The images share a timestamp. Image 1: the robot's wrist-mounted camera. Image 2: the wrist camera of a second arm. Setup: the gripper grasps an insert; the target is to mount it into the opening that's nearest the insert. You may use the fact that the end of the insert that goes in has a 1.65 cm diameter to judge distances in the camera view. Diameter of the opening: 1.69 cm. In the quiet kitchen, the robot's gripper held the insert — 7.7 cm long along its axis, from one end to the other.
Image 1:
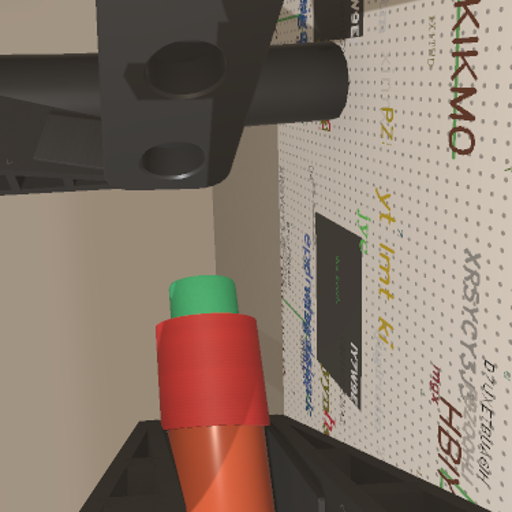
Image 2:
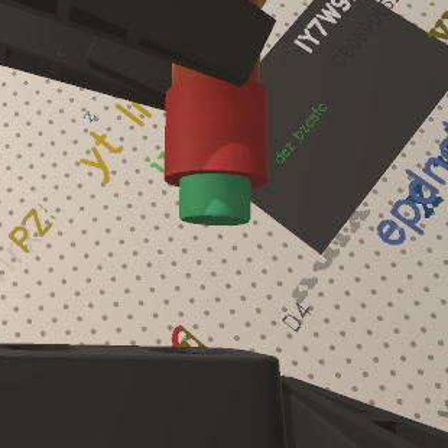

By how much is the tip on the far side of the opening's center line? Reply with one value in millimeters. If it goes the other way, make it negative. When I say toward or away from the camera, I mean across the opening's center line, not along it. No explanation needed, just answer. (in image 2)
+7.7
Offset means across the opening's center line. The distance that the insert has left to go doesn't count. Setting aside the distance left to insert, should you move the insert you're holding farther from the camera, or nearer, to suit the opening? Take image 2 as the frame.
Nearer
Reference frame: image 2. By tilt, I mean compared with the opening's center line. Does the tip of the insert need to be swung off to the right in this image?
Yes.
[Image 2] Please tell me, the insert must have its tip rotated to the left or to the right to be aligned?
To the right.
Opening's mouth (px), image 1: x=173, y=161
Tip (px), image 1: x=201, y=284
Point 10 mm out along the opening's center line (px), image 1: x=176, y=195
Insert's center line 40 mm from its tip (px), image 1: x=218, y=463
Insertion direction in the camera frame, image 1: [-0.05, -0.86, 0.51]
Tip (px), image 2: x=214, y=220
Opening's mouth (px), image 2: x=189, y=350
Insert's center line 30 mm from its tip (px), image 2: x=214, y=105
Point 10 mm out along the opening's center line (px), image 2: x=186, y=305
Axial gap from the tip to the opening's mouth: 30.4 mm
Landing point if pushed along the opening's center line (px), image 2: x=223, y=350
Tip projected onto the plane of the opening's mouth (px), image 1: x=190, y=179
